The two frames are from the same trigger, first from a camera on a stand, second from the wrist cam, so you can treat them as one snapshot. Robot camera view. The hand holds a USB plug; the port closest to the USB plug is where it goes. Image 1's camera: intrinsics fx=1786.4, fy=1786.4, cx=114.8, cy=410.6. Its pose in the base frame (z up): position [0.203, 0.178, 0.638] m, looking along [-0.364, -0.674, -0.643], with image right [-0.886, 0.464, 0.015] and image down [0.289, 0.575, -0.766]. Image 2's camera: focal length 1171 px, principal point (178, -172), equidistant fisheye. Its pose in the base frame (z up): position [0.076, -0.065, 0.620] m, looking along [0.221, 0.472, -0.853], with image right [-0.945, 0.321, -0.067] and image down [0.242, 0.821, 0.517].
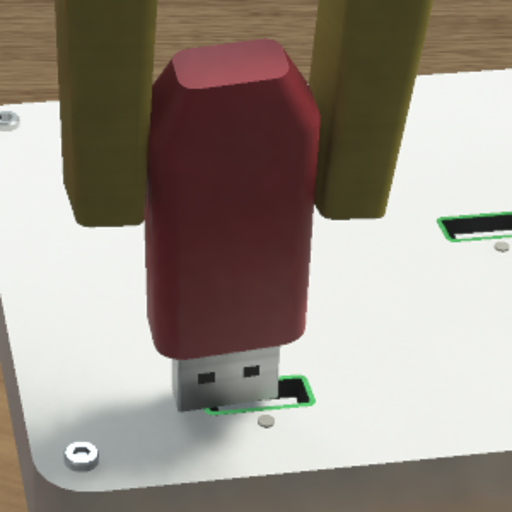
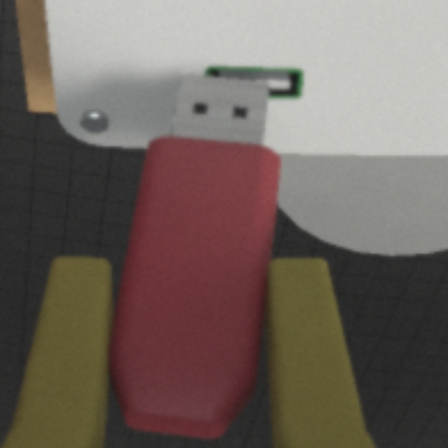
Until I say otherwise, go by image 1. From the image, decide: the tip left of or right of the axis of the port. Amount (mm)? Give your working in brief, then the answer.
Tip at (224, 392), port at (256, 394)
Gap along the axis ≈ 0.9 mm
Pushed straight in, it lands at (224, 398)
Its miss has a component of 31.9 px left
Scale that way ≈ 8.42 px/mm
Offset = 31.9 / 8.42 = 3.8 mm
Final answer: 3.8 mm left
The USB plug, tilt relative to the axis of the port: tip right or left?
Right
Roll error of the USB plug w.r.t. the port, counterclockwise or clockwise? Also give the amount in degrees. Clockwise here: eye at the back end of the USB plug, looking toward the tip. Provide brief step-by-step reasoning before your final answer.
Across its tip, its midline runs from (174, 399) to (274, 384)
Matched to the port, that would run from (174, 399) to (274, 384)
So it's rolled about 0°
Final answer: 0°
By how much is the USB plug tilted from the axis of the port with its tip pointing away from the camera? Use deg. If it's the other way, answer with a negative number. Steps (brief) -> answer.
Tip at (224, 392)
30 mm back along its center line: (227, 207)
If it were straight, that would be at (239, 177)
The difference has a component of 27.5 px toward the camera
At about 5.13 px/mm, that's 27.5 / 5.13 = 5.4 mm
Its back end leans asin(5.4 / 30) = 10° that way, so its tip points away from the camera
Final answer: 10
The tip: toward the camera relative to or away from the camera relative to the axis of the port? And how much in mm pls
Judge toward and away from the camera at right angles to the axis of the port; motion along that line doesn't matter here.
1.1 mm toward
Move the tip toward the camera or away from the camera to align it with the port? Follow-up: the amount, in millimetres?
1.1 mm away
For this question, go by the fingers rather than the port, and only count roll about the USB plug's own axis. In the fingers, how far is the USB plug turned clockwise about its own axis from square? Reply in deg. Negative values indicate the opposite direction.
-1
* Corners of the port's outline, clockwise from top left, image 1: (202, 387), (301, 377), (310, 402), (210, 412)
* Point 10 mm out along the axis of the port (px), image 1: (262, 328)
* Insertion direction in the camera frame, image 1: [-0.01, 0.77, 0.64]
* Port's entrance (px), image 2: (254, 82)
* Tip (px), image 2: (225, 86)
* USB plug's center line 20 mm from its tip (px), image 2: (206, 211)
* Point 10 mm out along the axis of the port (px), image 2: (252, 134)
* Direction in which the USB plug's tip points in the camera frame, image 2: [0.14, -0.65, 0.75]
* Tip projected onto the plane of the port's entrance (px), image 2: (225, 82)
